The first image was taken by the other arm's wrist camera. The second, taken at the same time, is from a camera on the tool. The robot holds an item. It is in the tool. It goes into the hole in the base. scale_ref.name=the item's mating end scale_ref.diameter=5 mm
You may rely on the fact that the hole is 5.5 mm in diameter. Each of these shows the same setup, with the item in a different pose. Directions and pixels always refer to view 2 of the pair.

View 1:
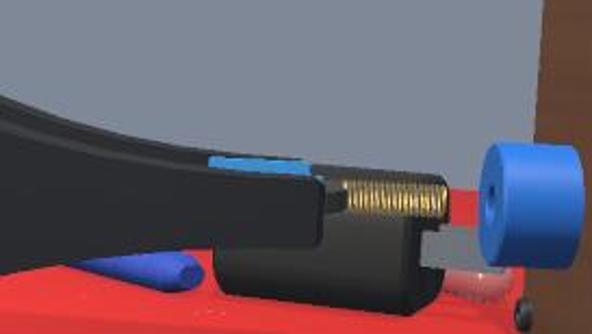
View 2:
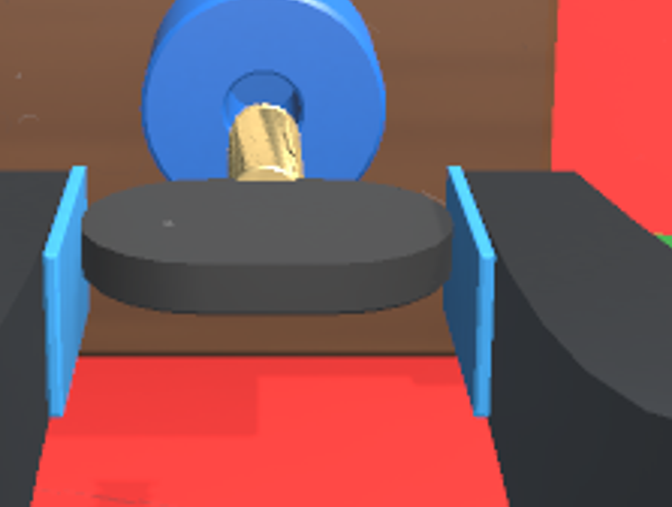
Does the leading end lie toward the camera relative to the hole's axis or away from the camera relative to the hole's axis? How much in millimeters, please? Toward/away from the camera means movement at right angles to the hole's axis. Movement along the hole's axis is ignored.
0 mm

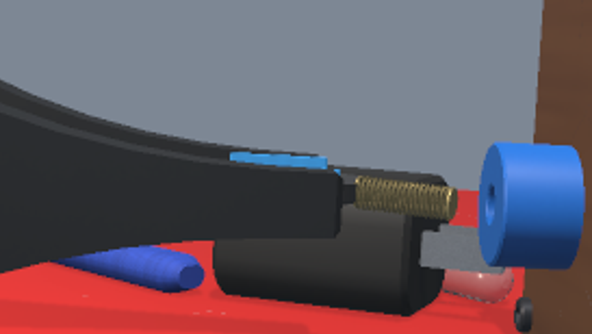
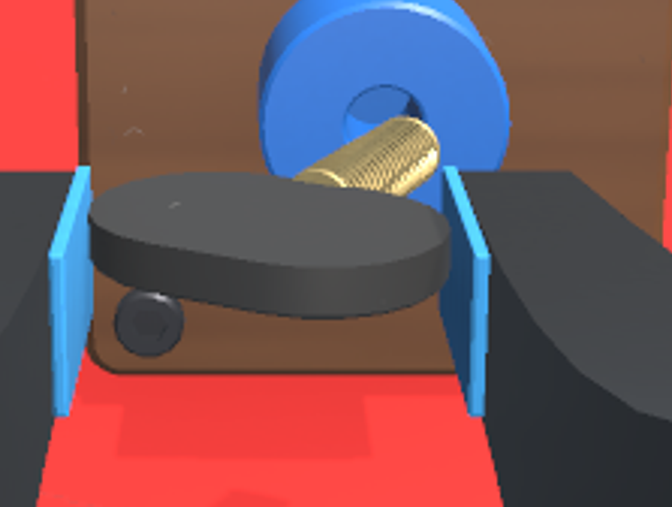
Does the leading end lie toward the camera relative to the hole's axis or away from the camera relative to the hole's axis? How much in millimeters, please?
0 mm

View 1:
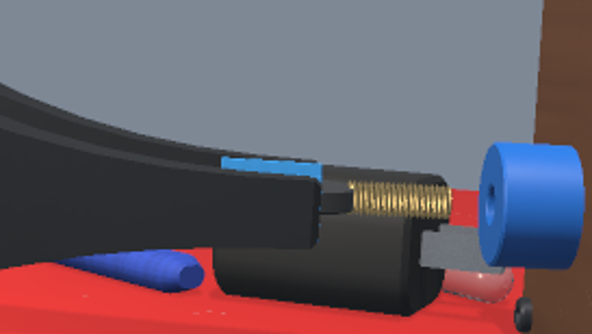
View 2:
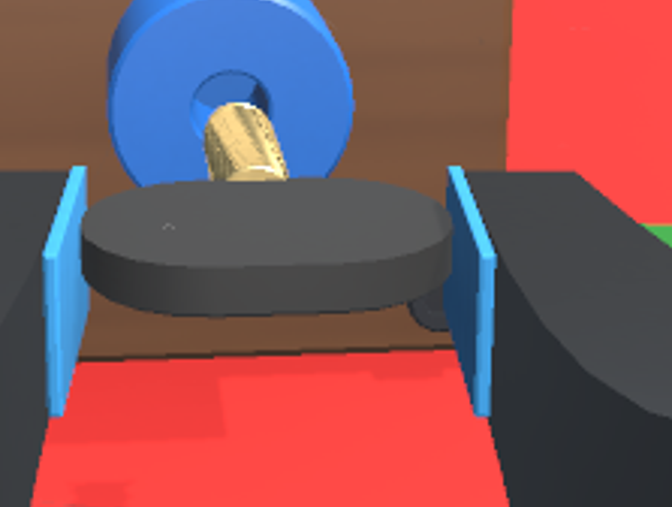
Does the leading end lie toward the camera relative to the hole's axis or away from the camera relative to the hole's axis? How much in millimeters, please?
0 mm

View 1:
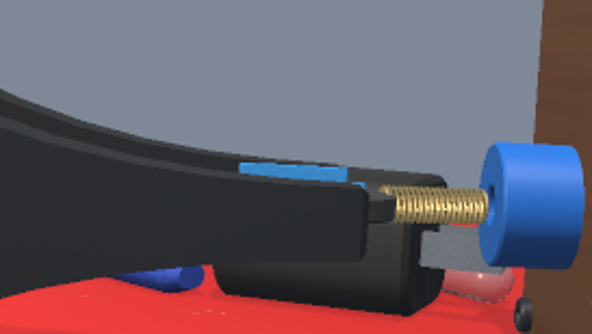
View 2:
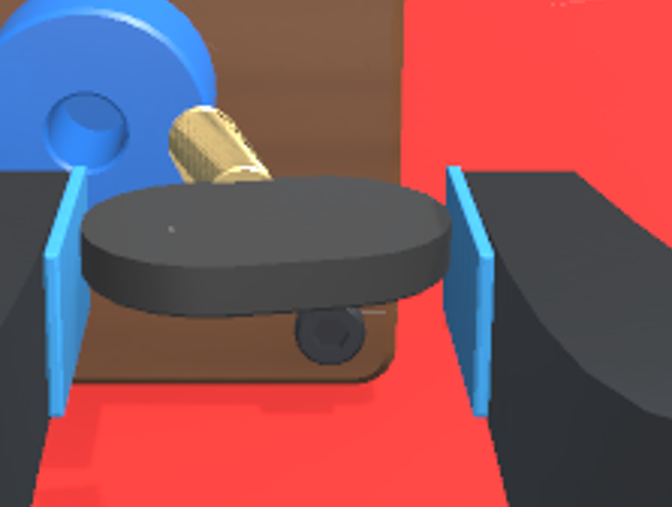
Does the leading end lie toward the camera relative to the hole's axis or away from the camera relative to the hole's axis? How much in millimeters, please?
Toward, 2 mm

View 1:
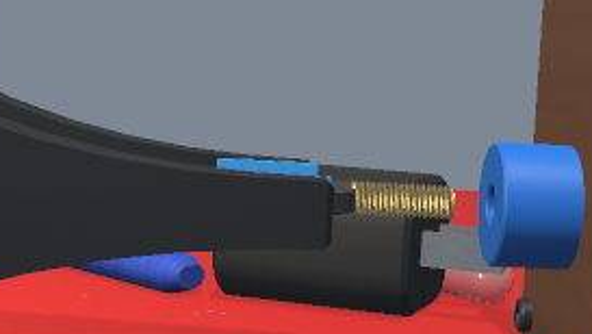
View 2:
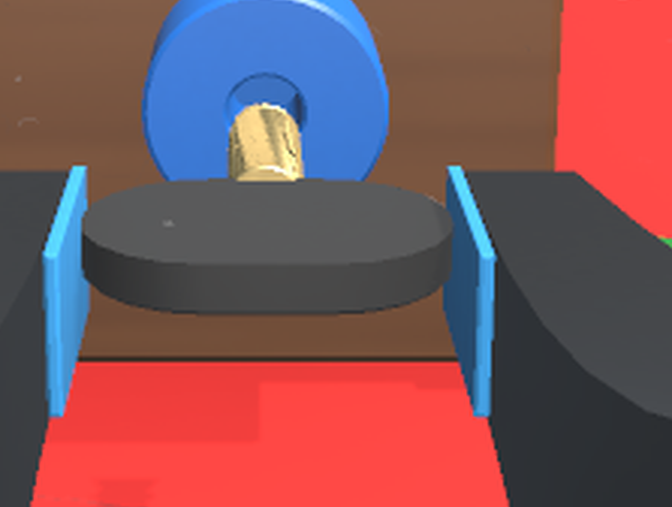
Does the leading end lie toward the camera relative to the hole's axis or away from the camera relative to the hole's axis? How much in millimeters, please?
0 mm

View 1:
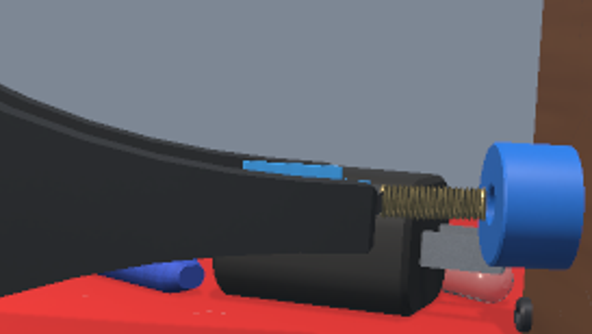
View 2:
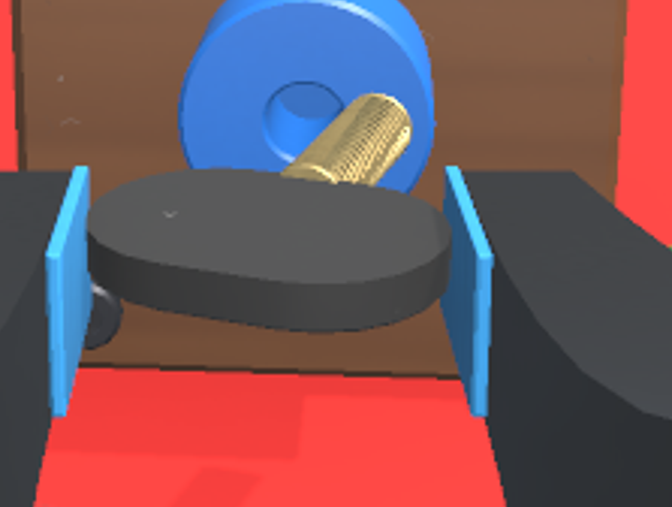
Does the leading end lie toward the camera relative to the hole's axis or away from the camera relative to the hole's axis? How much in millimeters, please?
Toward, 1 mm
